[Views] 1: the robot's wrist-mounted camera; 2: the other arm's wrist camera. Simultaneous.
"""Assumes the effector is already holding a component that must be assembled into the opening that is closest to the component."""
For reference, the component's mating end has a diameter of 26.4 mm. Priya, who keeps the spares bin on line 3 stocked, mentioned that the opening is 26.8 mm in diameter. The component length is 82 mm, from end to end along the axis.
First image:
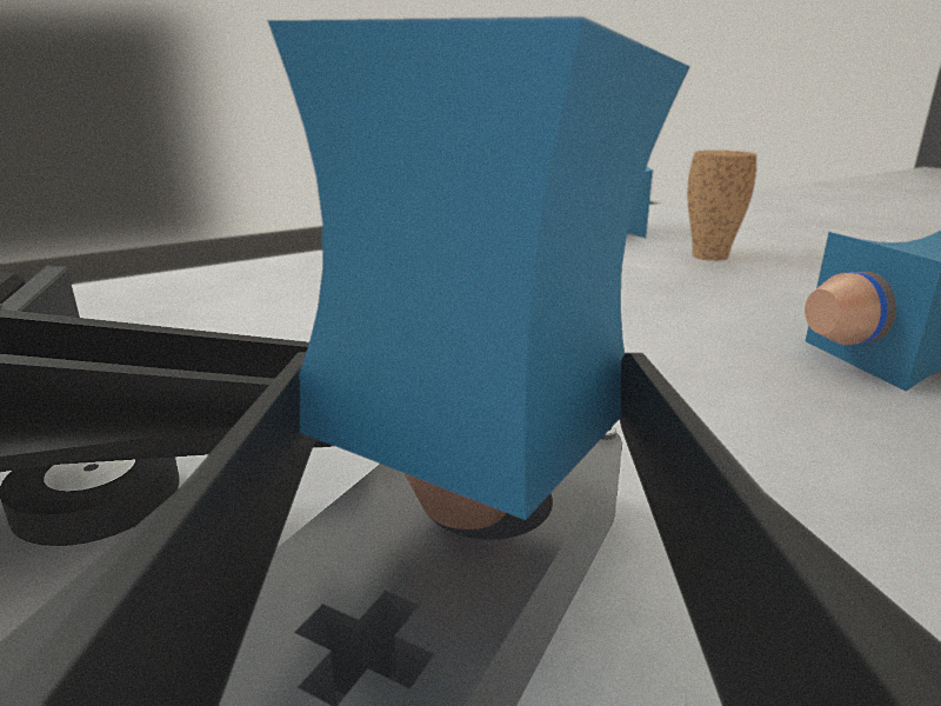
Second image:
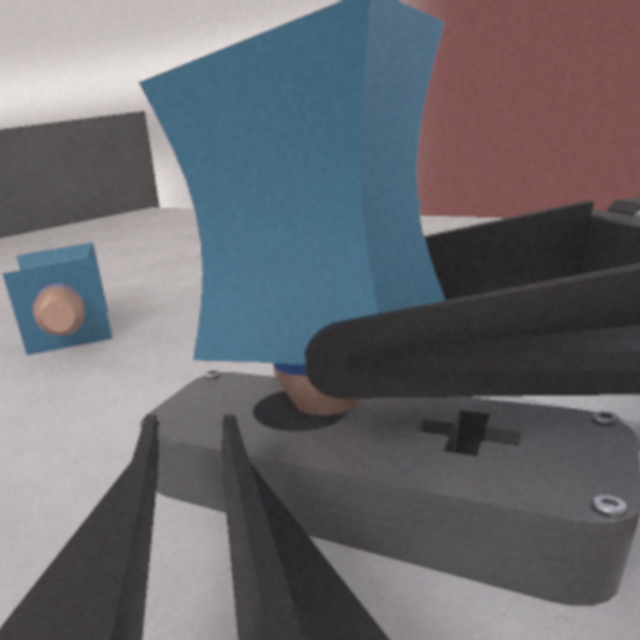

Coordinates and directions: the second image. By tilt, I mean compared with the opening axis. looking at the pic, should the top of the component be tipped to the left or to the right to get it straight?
right
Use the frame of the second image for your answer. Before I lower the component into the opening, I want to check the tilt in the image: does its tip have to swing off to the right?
No
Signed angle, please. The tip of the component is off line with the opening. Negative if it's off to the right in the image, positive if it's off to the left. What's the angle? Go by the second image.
-3°
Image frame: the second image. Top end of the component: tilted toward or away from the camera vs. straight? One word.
away
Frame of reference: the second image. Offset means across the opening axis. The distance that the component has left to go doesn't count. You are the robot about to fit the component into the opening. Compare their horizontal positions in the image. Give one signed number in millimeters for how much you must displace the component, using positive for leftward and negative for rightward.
+7.7 mm
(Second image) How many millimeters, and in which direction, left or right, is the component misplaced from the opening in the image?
7.7 mm, right
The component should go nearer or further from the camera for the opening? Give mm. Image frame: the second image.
Further, 4.1 mm.
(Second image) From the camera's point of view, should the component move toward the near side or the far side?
Toward the far side.
